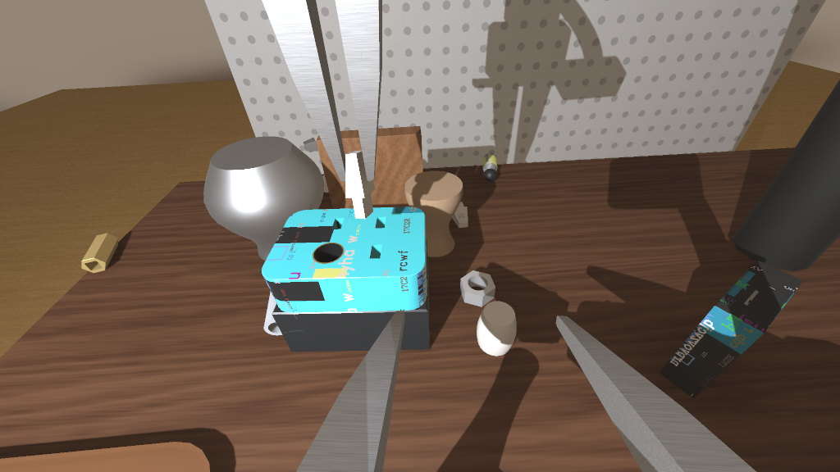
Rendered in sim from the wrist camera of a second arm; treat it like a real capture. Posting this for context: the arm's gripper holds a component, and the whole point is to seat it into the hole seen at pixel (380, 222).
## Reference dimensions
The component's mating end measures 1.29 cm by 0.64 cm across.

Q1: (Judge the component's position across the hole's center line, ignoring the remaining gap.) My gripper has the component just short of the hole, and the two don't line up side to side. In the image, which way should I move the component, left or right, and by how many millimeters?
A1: Right, 9.6 mm
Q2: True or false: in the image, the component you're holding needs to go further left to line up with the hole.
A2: False
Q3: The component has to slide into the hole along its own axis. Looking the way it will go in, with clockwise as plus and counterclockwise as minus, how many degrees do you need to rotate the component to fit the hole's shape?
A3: -13°
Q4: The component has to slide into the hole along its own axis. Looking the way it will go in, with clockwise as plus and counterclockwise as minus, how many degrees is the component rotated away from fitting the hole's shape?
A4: +13°
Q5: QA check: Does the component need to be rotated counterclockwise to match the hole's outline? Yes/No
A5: Yes
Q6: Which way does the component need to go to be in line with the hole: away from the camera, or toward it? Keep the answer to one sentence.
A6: It needs to go away from the camera.
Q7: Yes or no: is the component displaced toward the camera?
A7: Yes
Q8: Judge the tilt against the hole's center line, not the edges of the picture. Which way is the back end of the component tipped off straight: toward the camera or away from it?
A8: The back end is tipped away from the camera.
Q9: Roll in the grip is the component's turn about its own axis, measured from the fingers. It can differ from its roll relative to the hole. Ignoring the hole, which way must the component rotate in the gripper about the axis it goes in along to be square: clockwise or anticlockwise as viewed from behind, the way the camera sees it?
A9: anticlockwise
